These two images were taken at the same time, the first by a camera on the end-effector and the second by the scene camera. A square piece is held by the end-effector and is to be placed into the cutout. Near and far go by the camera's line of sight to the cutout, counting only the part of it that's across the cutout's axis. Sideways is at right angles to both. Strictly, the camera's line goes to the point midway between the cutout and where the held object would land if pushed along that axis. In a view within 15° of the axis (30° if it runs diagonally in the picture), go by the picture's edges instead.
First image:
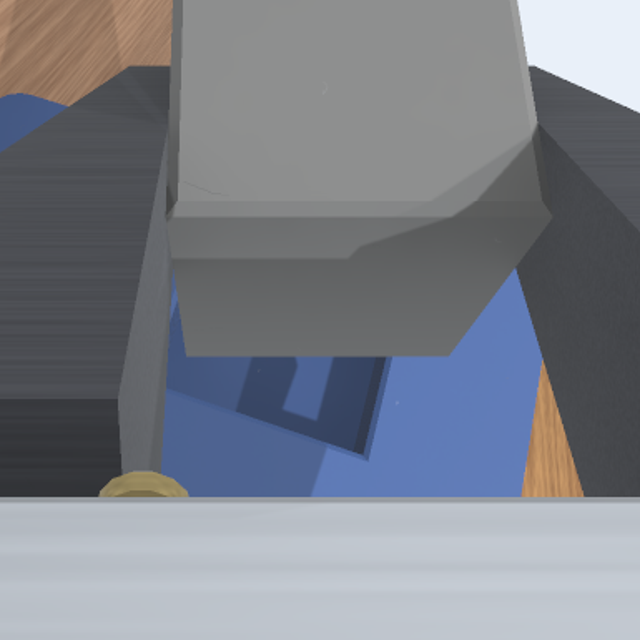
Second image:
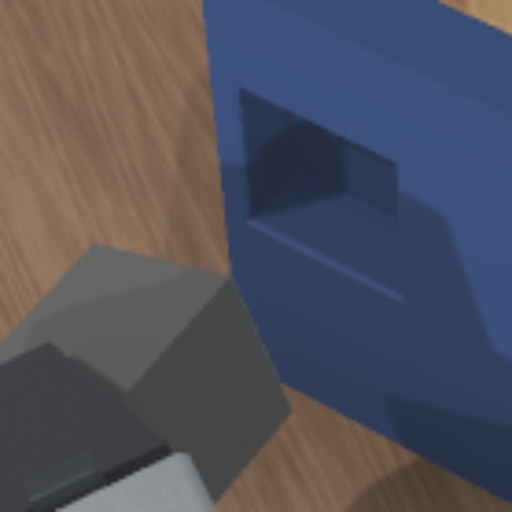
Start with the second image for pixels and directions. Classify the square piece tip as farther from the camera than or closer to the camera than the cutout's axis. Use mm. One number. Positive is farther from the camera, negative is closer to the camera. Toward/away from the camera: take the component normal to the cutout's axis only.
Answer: -0.6
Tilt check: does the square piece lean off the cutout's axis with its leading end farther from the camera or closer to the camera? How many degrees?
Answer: 1 degree closer
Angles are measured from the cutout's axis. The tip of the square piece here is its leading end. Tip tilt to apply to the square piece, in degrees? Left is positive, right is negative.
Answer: -3°
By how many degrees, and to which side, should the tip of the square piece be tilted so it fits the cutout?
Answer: 3° to the right
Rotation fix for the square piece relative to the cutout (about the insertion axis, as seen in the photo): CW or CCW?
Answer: CW
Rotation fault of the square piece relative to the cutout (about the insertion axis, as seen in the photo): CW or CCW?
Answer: CCW
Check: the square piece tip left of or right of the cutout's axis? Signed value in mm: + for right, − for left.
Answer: +0.9
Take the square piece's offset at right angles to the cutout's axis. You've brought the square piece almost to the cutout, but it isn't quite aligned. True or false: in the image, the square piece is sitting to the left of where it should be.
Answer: False
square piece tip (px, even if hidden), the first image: (311, 234)
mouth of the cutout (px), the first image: (286, 311)
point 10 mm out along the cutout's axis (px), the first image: (291, 294)
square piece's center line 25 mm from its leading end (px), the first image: (324, 169)
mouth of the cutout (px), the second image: (318, 194)
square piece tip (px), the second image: (196, 323)
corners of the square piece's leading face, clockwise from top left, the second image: (103, 245), (231, 275), (290, 402), (164, 368)
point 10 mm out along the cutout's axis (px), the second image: (290, 223)
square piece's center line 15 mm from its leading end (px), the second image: (153, 373)
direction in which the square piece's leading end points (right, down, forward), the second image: [0.54, -0.68, 0.50]
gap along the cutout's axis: 43.3 mm
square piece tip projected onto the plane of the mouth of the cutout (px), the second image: (322, 196)
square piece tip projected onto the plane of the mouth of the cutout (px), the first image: (284, 316)
